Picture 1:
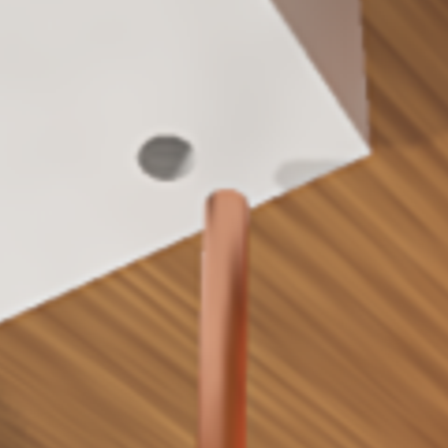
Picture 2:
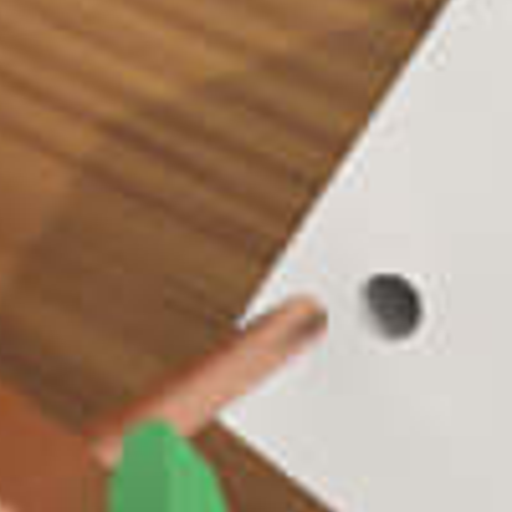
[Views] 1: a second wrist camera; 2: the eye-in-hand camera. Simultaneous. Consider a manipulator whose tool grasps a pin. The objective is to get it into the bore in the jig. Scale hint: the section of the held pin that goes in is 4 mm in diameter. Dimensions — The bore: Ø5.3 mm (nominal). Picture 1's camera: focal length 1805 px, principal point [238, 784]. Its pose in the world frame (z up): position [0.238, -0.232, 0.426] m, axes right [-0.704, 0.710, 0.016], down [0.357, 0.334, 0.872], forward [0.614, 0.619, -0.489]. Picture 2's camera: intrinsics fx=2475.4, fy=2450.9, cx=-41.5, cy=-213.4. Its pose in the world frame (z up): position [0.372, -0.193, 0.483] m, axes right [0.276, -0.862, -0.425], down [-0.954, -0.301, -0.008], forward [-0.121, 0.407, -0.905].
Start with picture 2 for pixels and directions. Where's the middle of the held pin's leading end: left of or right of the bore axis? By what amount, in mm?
5 mm left

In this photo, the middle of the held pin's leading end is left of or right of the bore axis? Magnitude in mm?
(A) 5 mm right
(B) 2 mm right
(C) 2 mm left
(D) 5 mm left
D

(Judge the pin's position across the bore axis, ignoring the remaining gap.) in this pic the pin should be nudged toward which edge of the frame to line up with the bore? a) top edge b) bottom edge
a

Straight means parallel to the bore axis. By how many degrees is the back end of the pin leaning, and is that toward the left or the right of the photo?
2°, toward the right.
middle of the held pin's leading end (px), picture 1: [226, 206]
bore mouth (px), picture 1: [166, 158]
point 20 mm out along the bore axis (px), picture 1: [165, 326]
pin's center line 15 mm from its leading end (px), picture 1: [223, 331]
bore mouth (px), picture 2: [388, 307]
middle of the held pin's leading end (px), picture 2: [302, 320]
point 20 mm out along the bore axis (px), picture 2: [310, 360]
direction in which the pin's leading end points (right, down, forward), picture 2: [0.40, 0.01, 0.92]
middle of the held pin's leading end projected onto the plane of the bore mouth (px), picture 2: [318, 310]
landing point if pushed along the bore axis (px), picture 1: [226, 174]
